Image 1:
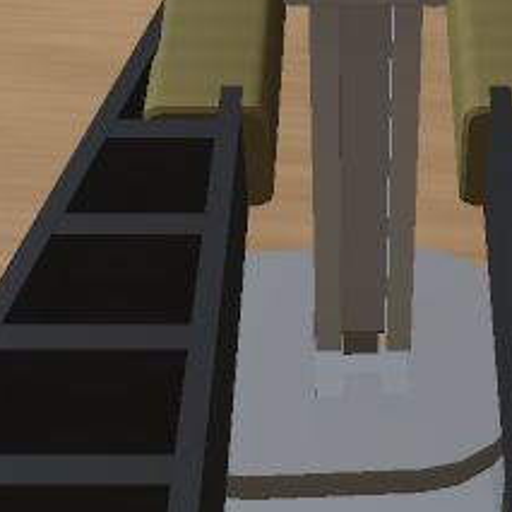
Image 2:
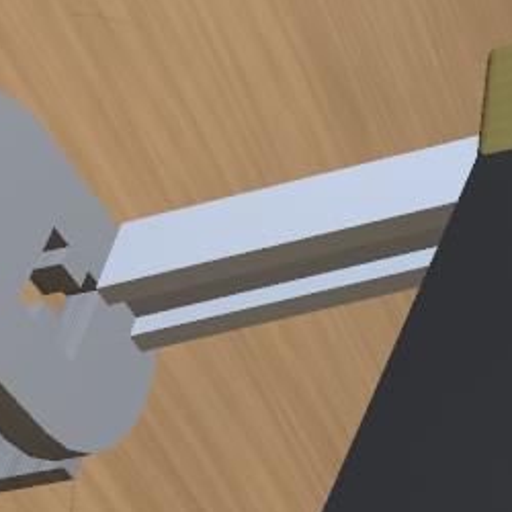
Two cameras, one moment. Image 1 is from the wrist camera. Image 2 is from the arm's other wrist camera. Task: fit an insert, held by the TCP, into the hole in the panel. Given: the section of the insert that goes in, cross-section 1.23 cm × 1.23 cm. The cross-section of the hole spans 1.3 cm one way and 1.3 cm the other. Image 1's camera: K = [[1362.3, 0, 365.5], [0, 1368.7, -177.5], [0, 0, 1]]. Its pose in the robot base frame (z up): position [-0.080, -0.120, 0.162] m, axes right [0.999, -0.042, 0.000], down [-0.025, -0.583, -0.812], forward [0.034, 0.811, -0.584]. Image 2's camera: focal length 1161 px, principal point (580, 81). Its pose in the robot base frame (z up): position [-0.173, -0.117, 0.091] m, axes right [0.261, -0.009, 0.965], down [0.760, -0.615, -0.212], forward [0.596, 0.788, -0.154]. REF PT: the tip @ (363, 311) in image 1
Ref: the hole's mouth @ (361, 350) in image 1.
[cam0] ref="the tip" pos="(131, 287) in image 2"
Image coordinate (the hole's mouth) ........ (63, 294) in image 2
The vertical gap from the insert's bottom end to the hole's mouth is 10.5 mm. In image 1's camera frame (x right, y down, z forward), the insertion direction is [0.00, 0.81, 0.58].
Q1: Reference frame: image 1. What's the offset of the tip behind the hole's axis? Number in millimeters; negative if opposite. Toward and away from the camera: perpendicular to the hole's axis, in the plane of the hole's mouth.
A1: -1
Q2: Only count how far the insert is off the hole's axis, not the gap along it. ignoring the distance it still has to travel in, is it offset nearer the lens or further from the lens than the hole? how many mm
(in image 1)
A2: nearer the lens, 1 mm
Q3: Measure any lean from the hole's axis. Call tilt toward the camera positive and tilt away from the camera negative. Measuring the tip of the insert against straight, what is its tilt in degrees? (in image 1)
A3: +3°
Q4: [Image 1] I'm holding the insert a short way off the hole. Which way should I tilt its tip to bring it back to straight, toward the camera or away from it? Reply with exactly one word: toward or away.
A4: away
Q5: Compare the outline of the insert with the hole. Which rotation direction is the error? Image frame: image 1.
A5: Clockwise
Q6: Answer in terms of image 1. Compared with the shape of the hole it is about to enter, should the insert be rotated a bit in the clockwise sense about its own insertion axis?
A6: No
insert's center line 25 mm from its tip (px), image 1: (364, 179)
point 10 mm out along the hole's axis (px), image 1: (361, 307)
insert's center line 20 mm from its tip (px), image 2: (271, 253)
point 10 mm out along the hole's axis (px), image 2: (129, 280)
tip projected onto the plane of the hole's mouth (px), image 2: (61, 301)
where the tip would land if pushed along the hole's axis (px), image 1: (363, 357)
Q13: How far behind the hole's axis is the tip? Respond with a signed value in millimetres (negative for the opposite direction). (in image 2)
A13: -1
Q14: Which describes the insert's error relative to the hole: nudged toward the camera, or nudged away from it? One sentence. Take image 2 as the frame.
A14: It's nudged toward the camera.
